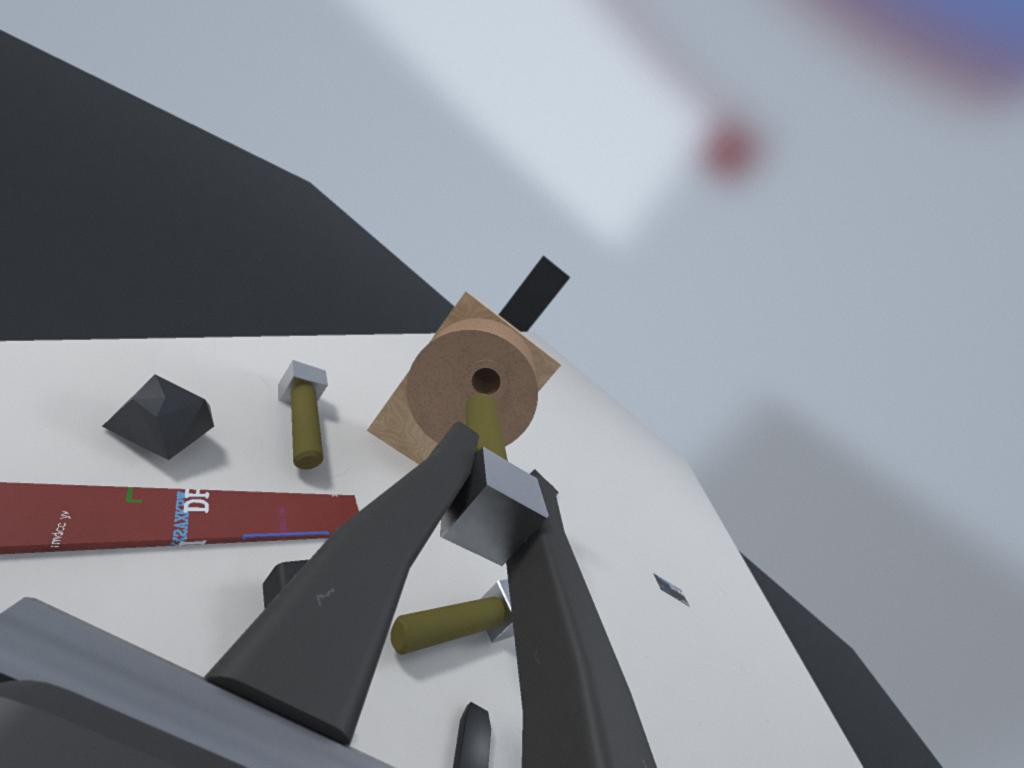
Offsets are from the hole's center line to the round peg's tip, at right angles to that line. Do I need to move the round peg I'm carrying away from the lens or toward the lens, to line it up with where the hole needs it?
I need to move it away from the lens.

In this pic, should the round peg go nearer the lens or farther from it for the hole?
Farther

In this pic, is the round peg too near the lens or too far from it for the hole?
Too near

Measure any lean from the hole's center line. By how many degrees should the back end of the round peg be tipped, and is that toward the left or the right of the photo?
9°, toward the left.

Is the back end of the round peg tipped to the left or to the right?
right
